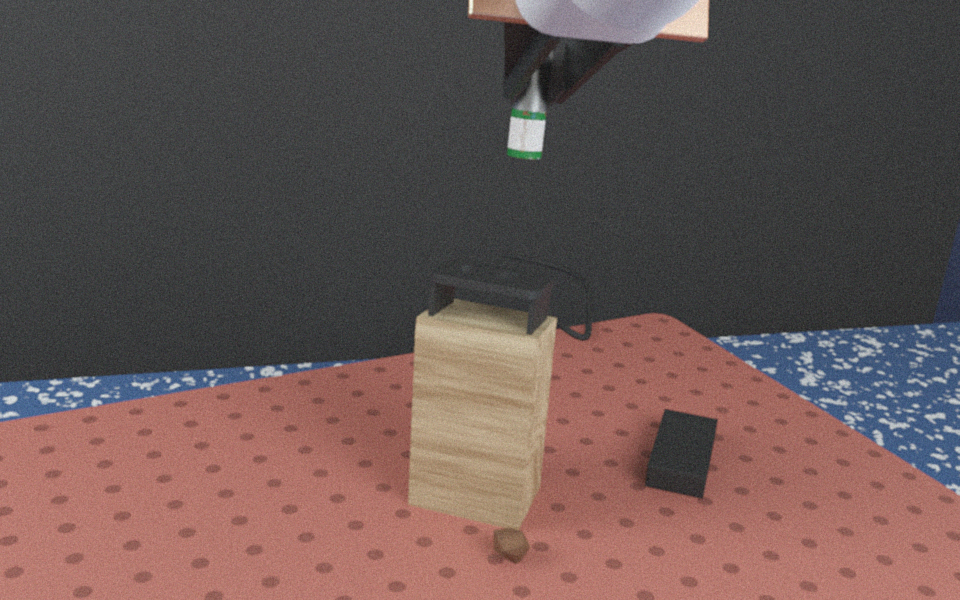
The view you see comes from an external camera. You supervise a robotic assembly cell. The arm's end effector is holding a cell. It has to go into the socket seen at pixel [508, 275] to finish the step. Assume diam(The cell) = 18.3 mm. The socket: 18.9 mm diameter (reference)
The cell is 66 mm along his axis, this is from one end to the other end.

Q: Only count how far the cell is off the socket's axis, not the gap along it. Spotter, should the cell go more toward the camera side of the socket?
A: No
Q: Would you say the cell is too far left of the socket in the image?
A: No
